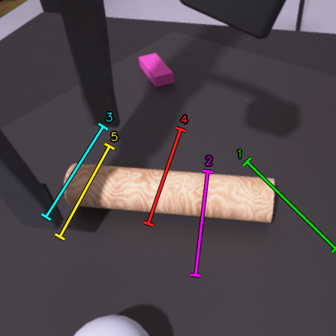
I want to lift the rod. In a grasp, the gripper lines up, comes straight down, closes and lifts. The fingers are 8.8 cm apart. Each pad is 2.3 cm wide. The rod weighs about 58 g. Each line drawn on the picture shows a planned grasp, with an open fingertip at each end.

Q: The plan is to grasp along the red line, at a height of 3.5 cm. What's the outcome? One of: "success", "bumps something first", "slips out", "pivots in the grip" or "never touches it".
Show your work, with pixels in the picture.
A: Open fingertips: (148, 223) and (180, 129)
Way in: clear.
Between the pads: nothing. They close 0.5 cm short of it.
Answer: never touches it
